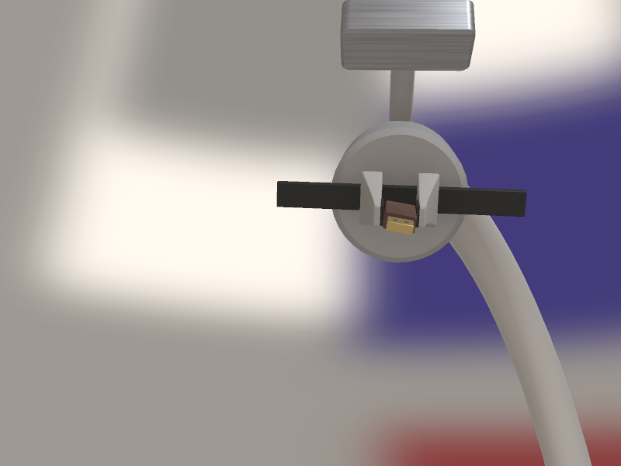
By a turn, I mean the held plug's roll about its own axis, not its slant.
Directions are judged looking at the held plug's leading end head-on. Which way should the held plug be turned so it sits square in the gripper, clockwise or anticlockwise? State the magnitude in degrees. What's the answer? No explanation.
8.3° anticlockwise
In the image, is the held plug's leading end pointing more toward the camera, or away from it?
Toward
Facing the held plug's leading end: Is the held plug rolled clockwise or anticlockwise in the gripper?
Clockwise
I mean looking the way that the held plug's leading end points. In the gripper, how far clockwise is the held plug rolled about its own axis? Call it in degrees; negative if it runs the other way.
-8.3
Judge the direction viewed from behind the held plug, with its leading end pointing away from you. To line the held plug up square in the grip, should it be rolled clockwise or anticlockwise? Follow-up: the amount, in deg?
8.3° clockwise
